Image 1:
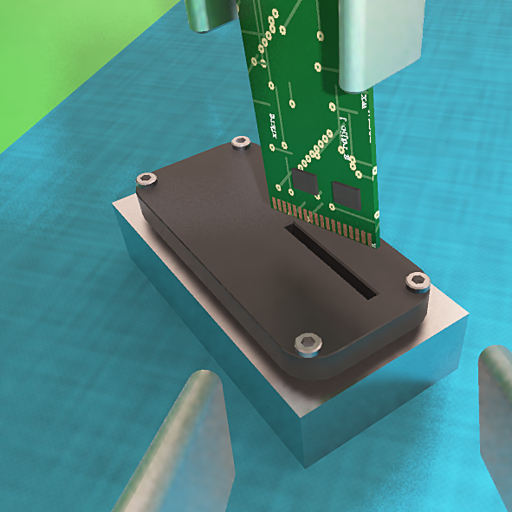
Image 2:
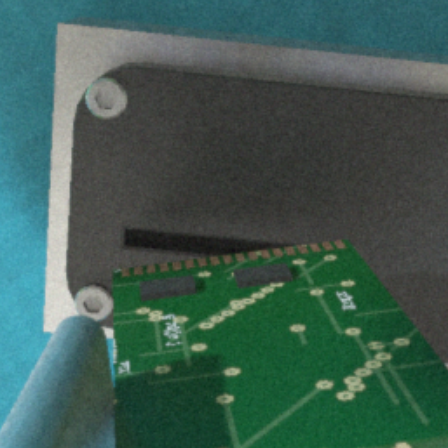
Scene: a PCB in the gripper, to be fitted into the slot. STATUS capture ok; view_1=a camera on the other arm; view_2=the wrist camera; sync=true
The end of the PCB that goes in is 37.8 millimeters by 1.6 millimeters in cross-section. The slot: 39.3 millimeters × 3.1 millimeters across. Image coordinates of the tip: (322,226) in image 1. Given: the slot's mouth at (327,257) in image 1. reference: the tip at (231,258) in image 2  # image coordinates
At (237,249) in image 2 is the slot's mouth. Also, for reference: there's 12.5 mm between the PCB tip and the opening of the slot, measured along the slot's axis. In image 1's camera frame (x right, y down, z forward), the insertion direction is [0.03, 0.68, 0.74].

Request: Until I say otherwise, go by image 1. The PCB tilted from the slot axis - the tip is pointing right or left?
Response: right
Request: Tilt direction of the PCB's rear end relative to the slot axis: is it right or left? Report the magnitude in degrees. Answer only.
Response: left, 3.8°
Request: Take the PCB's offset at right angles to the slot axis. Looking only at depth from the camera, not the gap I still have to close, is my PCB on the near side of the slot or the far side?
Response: It's on the near side.
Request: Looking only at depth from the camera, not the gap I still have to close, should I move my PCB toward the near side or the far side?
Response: Toward the far side.
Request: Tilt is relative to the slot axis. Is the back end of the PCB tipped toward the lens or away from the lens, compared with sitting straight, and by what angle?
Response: Away from the lens, 7.4°
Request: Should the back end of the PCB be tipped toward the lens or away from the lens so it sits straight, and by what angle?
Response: Toward the lens, 7.4°
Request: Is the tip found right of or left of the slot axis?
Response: left
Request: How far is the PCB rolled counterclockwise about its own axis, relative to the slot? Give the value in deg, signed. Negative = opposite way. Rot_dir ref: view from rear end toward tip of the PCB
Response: 11.3
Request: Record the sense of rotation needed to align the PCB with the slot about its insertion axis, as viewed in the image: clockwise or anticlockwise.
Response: clockwise
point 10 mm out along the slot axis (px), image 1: (326,229)
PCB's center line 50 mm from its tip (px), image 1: (299,21)
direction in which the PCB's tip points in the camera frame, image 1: [0.10, 0.76, 0.64]
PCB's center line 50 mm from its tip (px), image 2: (287,405)
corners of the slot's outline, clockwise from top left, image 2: (124,229), (351,252), (349,269), (123,246)
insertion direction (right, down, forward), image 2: [0.01, -0.29, 0.96]
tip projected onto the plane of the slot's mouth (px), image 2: (233,237)
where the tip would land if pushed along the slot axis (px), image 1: (323,262)
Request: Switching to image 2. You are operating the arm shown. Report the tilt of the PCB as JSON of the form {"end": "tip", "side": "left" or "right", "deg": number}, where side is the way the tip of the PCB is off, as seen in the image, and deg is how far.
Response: {"end": "tip", "side": "left", "deg": 8.2}
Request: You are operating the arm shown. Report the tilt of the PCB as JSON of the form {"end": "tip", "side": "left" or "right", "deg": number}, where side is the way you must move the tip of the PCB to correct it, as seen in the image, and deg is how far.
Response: {"end": "tip", "side": "right", "deg": 8.2}
